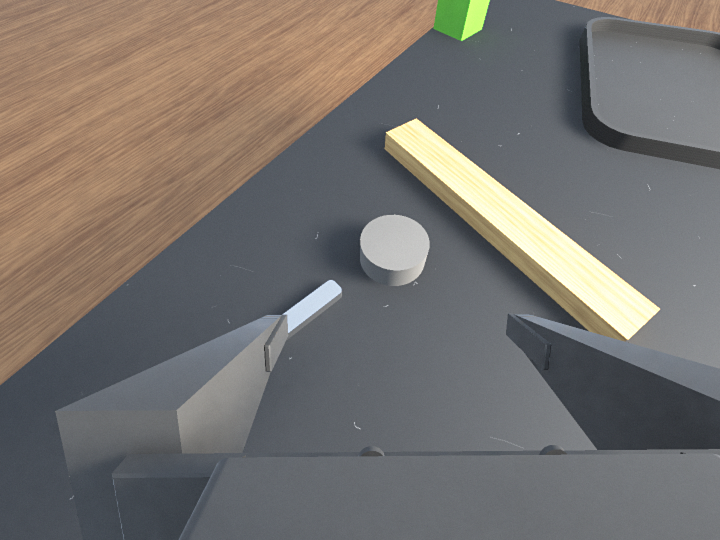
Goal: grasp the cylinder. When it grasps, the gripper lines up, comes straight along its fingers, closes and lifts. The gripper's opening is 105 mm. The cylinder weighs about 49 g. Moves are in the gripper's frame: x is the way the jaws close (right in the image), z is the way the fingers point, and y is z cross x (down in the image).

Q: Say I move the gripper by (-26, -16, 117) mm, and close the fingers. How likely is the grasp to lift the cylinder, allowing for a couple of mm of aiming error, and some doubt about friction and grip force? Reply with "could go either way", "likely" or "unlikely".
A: unlikely
